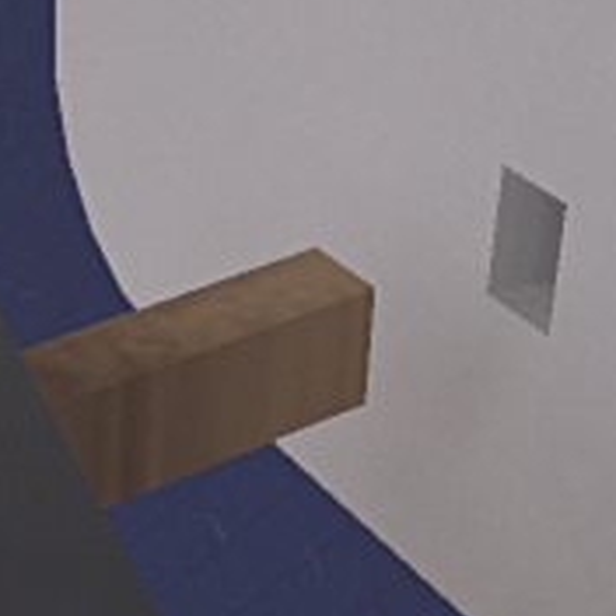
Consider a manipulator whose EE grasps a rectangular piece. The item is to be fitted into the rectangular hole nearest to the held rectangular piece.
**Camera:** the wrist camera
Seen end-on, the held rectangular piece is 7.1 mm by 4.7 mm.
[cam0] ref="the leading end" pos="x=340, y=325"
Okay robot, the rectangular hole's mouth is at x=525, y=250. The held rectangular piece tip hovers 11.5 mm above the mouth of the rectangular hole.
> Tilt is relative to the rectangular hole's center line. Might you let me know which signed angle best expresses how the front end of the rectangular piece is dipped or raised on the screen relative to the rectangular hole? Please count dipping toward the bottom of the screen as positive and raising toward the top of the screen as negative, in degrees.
-7°
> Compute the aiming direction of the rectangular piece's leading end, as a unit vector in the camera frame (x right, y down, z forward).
[0.86, -0.23, 0.45]
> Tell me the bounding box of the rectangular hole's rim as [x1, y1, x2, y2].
[486, 164, 566, 337]
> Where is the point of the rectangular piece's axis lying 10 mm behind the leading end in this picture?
x=184, y=383
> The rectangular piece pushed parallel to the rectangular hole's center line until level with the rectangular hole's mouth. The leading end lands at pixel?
x=520, y=288
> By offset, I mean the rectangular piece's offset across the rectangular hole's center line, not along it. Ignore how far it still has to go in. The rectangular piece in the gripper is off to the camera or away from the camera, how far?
Away from the camera, 1.2 mm.
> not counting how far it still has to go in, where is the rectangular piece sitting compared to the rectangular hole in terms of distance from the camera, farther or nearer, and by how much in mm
farther, 1.2 mm
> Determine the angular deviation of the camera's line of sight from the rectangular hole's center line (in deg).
54
